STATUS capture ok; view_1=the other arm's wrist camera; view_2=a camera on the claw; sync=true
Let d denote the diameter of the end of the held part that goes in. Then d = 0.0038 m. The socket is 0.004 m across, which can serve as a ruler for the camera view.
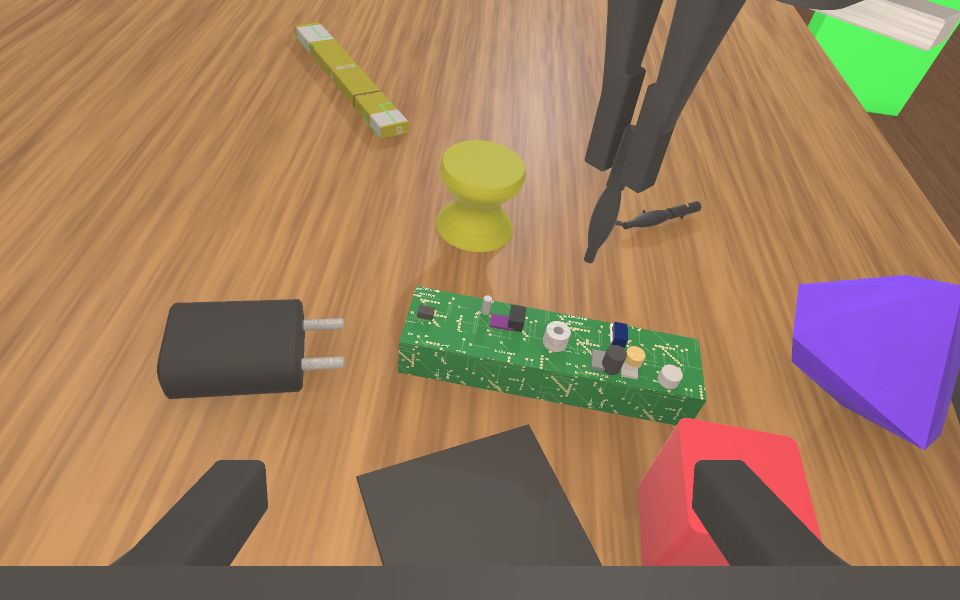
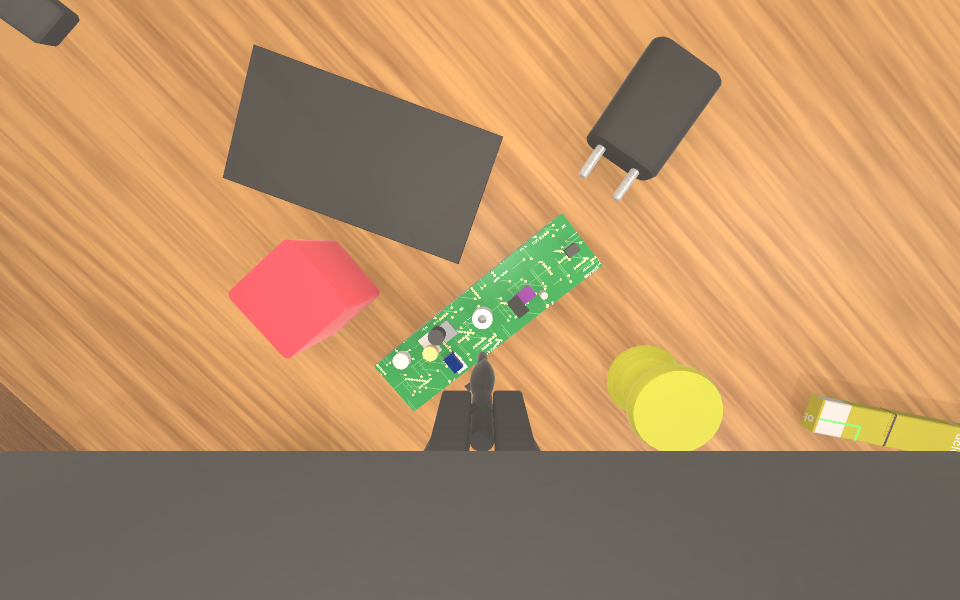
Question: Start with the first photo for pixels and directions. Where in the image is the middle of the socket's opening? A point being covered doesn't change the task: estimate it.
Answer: (558, 330)
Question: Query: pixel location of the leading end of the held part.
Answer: (588, 260)
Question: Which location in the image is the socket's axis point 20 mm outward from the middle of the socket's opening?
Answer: (570, 293)
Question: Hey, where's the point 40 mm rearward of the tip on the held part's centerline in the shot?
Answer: (625, 157)
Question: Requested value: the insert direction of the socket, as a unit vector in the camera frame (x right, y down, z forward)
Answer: [-0.12, 0.68, 0.72]
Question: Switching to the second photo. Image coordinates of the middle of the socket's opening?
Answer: (482, 319)
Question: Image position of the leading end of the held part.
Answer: (482, 356)
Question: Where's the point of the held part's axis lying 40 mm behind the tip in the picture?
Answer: (482, 418)
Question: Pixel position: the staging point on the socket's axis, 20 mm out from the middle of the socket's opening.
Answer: (479, 329)
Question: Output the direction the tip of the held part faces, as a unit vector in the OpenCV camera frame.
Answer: [0.00, -0.26, 0.97]
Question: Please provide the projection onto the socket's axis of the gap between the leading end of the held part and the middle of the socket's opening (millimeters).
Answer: 31.0 mm
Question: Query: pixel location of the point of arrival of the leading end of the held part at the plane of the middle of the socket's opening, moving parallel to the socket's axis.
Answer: (485, 335)
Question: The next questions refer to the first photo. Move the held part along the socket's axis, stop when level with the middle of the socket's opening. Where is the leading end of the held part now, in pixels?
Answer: (568, 319)
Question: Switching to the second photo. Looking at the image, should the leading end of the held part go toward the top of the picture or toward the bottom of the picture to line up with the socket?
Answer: Up
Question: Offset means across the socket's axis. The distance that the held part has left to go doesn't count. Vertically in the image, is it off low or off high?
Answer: Low
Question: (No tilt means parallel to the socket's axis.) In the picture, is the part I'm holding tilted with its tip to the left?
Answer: Yes
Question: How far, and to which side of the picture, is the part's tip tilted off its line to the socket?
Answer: 2° to the left
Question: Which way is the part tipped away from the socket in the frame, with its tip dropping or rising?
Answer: rising
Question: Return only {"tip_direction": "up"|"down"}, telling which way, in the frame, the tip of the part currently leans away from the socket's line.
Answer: {"tip_direction": "up"}
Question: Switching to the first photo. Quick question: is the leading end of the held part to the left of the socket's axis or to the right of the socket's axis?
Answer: Right
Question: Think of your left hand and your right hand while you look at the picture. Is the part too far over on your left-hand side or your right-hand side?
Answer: It's too far over on the right-hand side.
